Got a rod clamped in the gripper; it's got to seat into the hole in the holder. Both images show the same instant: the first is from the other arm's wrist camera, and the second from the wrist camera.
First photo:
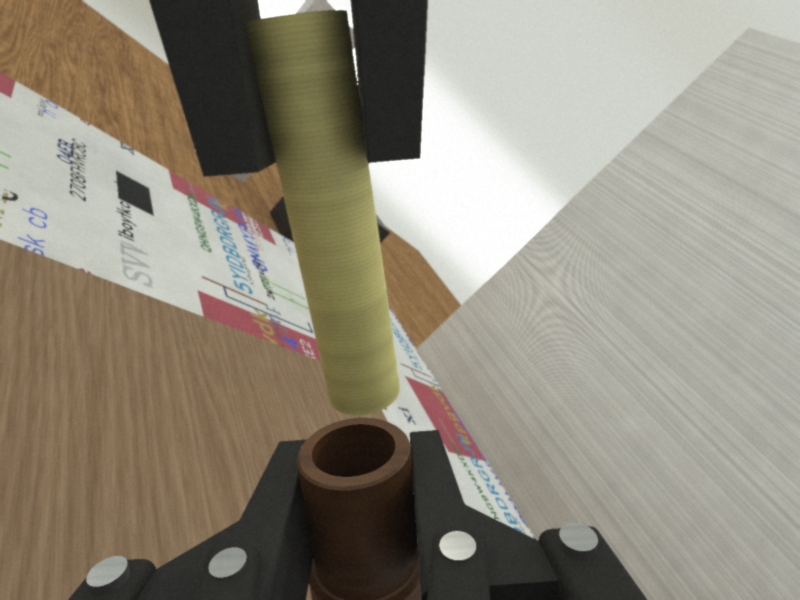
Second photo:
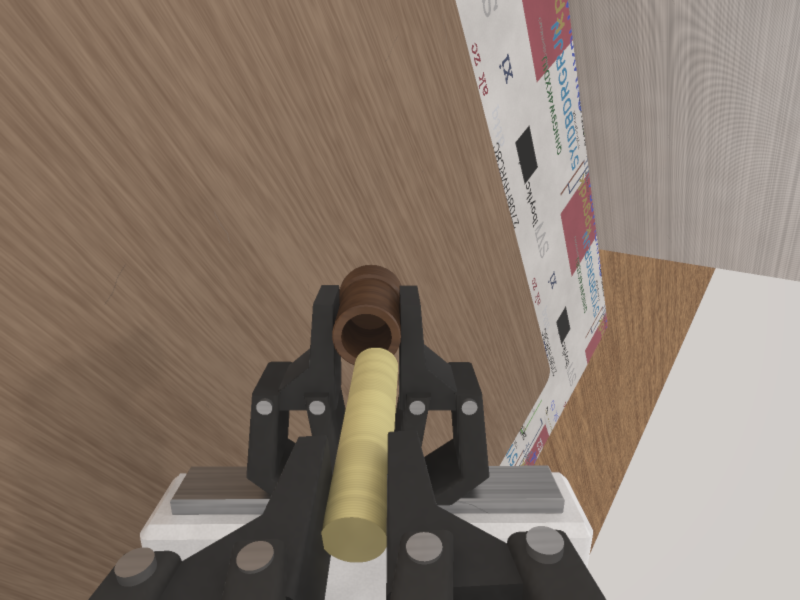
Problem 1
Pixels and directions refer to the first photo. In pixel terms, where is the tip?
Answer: (364, 391)

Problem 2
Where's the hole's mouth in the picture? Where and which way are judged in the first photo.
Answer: (353, 448)

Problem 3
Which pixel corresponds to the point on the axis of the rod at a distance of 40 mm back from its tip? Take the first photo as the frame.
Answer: (314, 114)

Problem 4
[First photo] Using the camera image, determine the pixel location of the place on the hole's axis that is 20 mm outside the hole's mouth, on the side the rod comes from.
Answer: (340, 338)

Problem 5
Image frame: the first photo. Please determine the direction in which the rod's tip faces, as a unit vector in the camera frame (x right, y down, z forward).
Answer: [0.11, 0.88, 0.46]

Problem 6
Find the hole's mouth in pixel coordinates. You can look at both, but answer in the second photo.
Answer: (366, 337)

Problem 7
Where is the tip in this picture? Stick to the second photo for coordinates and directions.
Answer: (376, 366)

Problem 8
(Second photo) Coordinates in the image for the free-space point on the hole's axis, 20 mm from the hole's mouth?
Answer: (362, 371)

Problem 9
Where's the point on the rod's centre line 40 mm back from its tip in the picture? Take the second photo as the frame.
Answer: (360, 492)

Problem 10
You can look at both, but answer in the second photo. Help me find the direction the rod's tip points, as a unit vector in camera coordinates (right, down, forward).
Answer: [0.03, -0.45, 0.89]

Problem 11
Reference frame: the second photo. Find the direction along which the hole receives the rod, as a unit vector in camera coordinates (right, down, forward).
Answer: [-0.02, -0.33, 0.94]

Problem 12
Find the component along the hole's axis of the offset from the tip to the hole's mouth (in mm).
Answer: 12.0 mm

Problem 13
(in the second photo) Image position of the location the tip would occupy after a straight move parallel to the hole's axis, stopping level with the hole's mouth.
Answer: (377, 346)

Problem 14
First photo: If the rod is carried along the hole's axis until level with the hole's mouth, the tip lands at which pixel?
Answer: (371, 456)

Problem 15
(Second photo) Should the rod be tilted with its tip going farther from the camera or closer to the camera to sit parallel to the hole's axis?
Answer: farther

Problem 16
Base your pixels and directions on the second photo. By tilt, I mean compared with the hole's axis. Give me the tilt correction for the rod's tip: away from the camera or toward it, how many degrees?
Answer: Away from the camera, 7°

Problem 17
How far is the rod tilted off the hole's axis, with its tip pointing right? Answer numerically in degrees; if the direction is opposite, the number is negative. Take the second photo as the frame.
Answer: 2

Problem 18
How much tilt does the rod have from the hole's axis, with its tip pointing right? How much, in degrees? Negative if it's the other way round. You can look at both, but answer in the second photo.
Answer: 2

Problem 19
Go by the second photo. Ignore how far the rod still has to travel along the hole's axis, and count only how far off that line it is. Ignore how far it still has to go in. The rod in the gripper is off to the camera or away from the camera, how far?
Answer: Away from the camera, 2.3 mm.

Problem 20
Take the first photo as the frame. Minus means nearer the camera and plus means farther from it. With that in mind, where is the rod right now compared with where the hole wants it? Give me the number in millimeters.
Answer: -2.9 mm

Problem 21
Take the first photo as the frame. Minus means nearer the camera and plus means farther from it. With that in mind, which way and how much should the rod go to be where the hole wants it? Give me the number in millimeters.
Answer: +2.9 mm
